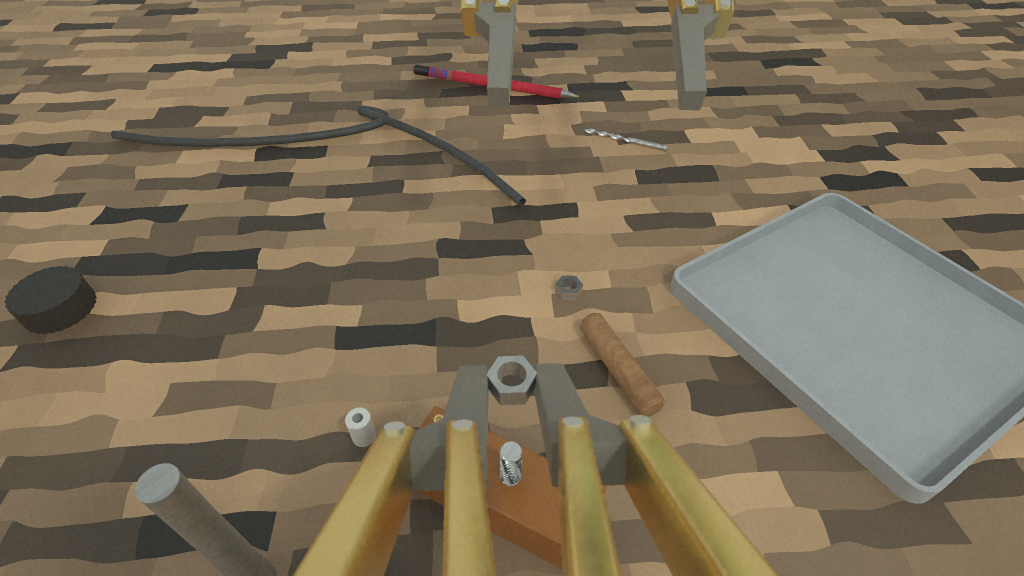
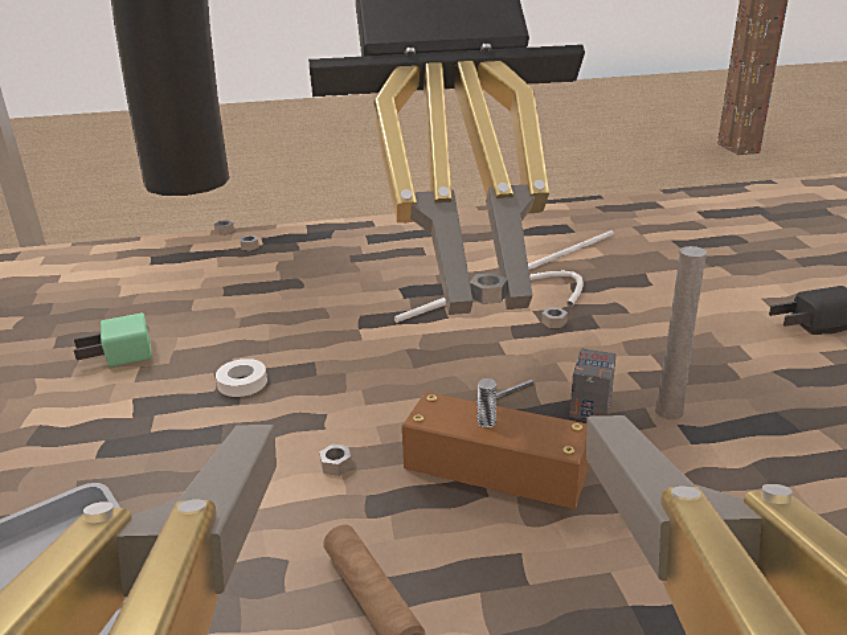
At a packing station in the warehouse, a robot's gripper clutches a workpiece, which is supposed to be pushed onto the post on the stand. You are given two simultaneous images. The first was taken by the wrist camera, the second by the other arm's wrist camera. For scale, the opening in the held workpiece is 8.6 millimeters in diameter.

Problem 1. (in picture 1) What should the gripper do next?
It's lined up and straight, so guide it straight on.

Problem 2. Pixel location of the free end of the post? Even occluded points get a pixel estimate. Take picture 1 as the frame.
(511, 451)

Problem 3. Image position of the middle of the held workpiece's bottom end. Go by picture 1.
(511, 386)

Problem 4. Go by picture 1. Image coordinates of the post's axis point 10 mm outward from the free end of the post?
(511, 437)

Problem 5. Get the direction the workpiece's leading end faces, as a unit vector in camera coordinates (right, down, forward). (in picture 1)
[0.00, 0.68, 0.73]

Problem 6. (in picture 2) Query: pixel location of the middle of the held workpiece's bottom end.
(488, 296)

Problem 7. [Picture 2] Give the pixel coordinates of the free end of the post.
(487, 383)

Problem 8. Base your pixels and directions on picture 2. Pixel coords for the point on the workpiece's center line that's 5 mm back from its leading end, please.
(488, 284)

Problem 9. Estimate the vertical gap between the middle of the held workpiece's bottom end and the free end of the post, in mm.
40.3 mm

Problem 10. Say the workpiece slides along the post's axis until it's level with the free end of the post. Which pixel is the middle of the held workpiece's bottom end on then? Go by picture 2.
(487, 383)

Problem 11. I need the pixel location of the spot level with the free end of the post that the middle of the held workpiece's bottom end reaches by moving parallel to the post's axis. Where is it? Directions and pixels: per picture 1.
(510, 450)
